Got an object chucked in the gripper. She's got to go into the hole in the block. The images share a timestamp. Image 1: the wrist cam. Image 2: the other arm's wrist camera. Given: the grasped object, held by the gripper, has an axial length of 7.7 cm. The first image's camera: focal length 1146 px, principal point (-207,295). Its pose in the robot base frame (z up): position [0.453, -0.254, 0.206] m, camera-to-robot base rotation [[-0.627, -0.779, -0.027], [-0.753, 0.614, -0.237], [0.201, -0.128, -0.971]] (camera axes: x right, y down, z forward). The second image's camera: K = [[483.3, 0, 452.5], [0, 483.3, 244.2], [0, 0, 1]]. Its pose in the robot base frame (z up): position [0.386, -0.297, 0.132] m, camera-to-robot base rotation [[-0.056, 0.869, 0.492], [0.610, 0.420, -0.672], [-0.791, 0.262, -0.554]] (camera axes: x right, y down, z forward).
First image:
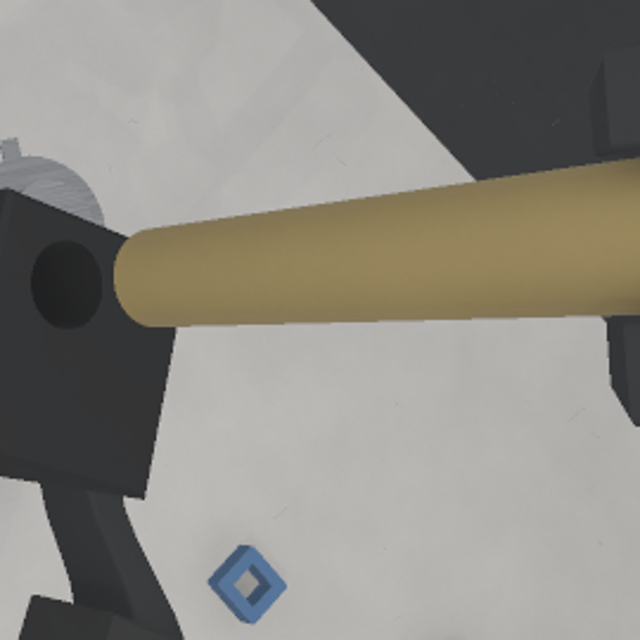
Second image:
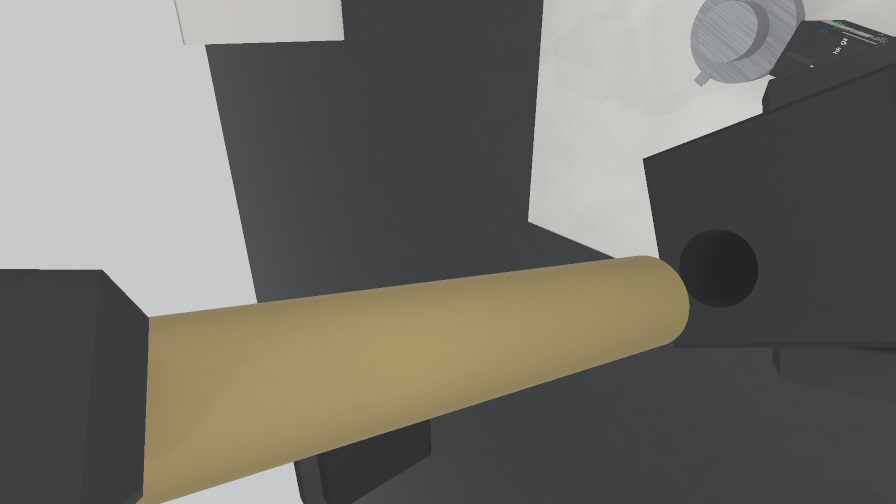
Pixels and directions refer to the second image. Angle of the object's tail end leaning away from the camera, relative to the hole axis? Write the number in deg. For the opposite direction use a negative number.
-1
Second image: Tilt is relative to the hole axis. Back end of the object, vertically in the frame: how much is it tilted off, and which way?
4°, down
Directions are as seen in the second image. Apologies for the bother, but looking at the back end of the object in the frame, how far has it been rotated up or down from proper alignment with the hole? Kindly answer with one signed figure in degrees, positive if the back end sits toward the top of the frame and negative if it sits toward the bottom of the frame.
-4°
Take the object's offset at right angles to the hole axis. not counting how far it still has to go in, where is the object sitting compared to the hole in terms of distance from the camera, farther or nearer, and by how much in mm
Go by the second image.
nearer, 1.6 mm
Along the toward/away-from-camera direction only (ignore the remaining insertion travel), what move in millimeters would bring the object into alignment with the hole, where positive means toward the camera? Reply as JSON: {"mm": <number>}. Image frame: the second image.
{"mm": -1.6}
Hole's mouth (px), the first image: (67,284)
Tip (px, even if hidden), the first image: (151,278)
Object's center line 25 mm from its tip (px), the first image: (311,264)
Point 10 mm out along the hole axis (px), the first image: (115,280)
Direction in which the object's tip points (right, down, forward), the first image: [-0.38, 0.04, 0.92]
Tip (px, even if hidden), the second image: (647,300)
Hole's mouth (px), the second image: (716,268)
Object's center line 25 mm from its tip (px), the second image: (507,330)
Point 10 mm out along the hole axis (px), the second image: (679,270)
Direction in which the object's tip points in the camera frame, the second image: [0.82, -0.06, 0.57]
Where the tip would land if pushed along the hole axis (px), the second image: (729,291)
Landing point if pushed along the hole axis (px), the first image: (43,287)
